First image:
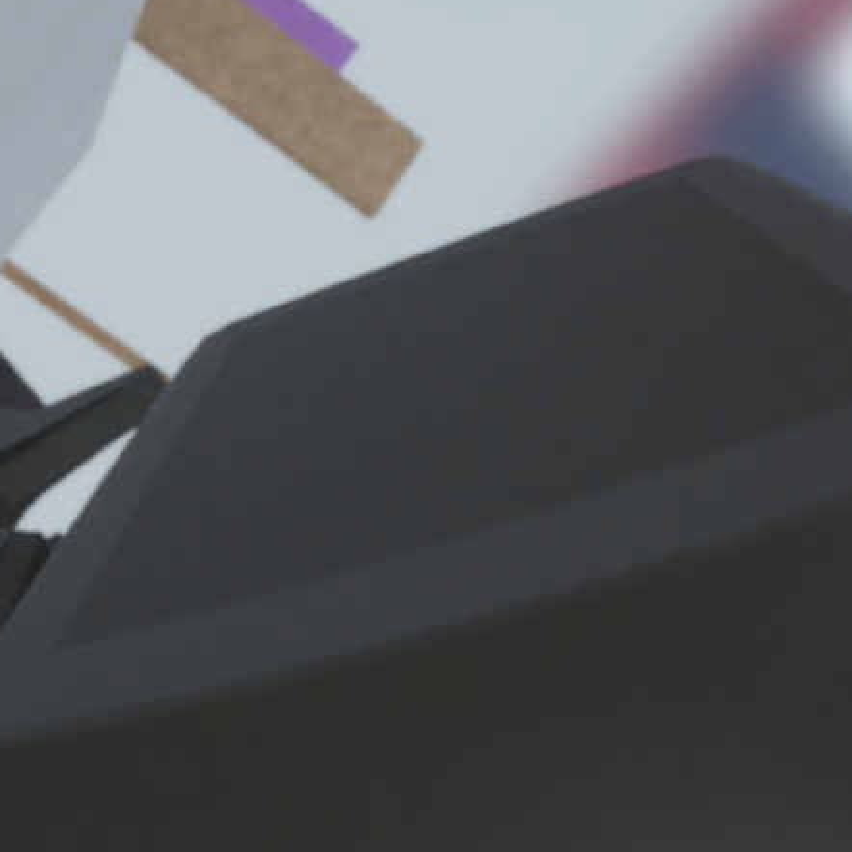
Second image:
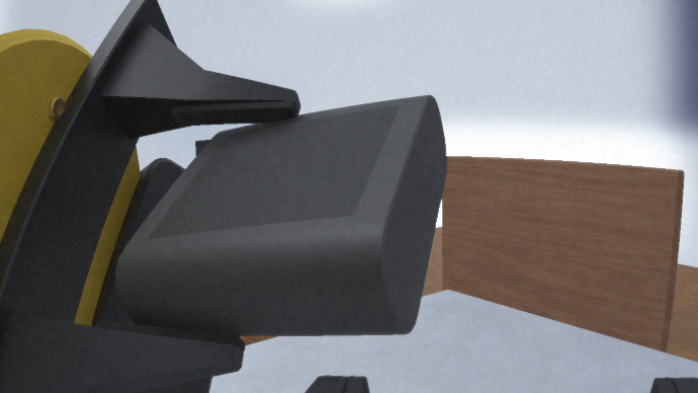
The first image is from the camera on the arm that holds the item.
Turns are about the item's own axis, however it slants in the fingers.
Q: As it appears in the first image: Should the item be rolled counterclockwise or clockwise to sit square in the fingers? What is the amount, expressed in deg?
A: 20.3° clockwise
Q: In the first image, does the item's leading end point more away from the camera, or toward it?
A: away
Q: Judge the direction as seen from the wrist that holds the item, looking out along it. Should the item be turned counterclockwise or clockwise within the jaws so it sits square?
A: clockwise
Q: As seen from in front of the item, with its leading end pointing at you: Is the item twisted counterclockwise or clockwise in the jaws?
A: clockwise
